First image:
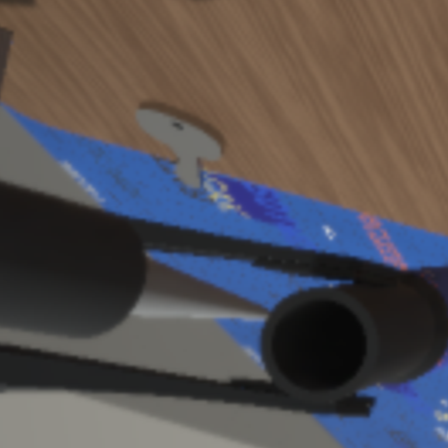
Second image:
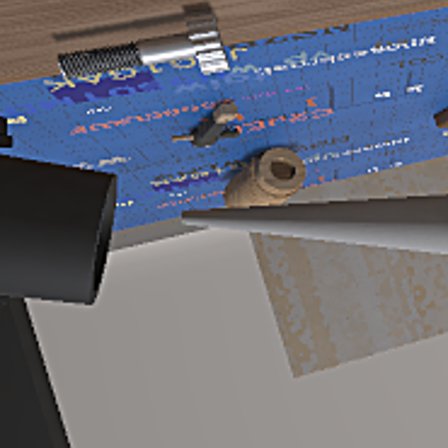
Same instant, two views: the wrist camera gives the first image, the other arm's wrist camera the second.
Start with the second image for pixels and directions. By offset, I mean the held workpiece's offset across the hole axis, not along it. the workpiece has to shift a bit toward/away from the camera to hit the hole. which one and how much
away, 6.1 mm
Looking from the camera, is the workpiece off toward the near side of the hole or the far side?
Near side
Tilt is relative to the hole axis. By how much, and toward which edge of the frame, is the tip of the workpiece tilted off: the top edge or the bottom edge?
8.0° toward the bottom edge
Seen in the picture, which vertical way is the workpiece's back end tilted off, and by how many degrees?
Up, 8.0°
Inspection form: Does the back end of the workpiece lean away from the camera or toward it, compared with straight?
The back end leans 13.3° toward the camera.
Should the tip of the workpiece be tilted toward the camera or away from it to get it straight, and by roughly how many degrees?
Toward the camera, 13.3°
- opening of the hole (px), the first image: [319, 345]
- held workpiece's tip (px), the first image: [264, 313]
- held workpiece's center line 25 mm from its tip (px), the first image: [159, 290]
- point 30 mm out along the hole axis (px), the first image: [249, 362]
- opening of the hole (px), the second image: [104, 239]
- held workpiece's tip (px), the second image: [183, 217]
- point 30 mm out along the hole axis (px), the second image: [333, 271]
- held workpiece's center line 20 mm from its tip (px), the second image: [338, 221]
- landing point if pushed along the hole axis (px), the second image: [105, 205]
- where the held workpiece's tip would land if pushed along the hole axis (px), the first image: [284, 310]
